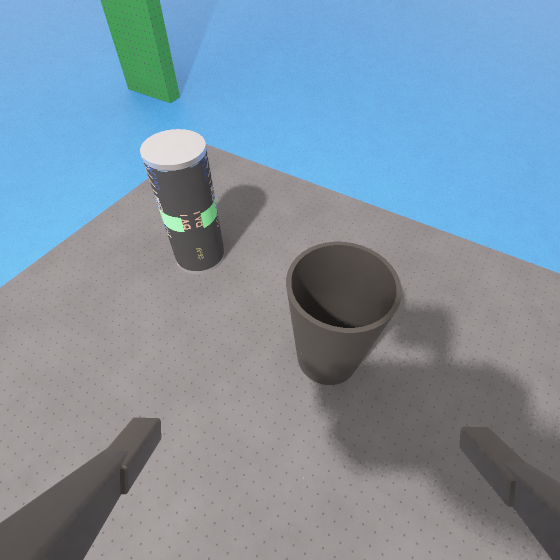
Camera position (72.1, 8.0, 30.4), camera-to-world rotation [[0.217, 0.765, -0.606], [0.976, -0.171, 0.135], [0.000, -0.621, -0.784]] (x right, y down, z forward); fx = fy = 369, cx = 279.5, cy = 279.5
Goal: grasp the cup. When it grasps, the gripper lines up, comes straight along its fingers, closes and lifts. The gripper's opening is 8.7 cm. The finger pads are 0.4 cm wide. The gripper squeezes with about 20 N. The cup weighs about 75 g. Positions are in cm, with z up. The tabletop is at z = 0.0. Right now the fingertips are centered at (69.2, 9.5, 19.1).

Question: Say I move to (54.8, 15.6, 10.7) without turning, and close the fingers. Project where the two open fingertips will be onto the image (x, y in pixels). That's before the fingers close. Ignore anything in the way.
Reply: (270, 246) and (390, 249)

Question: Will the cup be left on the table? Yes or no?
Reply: Yes

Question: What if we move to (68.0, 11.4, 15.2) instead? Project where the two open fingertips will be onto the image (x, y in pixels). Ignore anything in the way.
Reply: (233, 419) and (450, 425)

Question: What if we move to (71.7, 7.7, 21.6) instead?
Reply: (37, 542) and (491, 558)

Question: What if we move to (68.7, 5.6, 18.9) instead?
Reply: (27, 445) and (325, 454)
